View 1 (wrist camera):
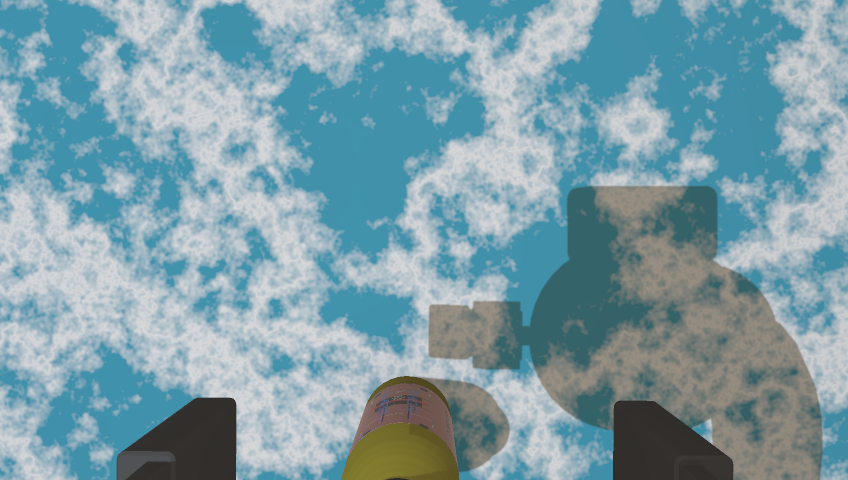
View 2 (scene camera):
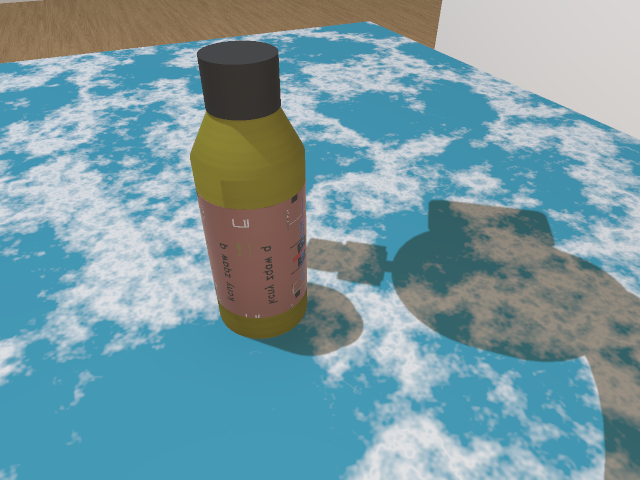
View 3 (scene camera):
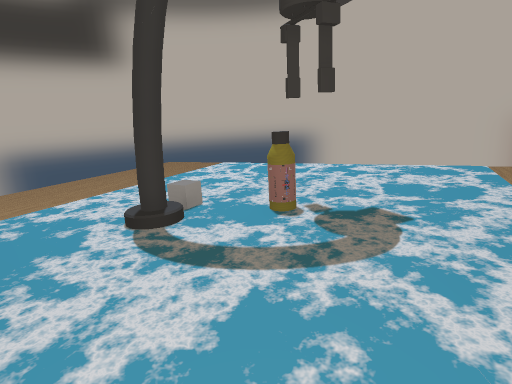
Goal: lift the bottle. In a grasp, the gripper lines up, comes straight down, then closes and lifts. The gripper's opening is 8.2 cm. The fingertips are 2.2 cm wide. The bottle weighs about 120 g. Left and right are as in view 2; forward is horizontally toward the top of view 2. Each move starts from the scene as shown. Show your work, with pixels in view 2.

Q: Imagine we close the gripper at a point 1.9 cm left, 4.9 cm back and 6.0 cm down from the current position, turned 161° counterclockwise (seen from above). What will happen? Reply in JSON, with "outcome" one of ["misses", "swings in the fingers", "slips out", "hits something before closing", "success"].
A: Open fingertips: [155, 53] and [340, 96]
Their height above the table: 12.0 cm
Way in: clear.
The fingers overlap it by 0.6 cm from their tips.
Width at the pads: 2.7 cm
Once gripped, the pads press on it head-on.
Weight: about 120 g
Center of mass: [255, 219], 0.2 cm horizontally from the middle of where it's gripped
The pads can hold that.
Answer: {"outcome": "success"}

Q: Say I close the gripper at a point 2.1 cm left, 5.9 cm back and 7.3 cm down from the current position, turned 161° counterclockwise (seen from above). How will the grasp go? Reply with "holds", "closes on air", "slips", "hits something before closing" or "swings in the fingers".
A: Open fingertips: [150, 96] and [334, 148]
Their height above the table: 10.7 cm
Way in: clear.
The fingers overlap it by 1.9 cm from their tips.
Width at the pads: 2.7 cm
Once gripped, the pads press on it about 5° from head-on.
Weight: about 120 g
Center of mass: [255, 219], 0.8 cm horizontally from the middle of where it's gripped
The pads can hold that.
Answer: holds
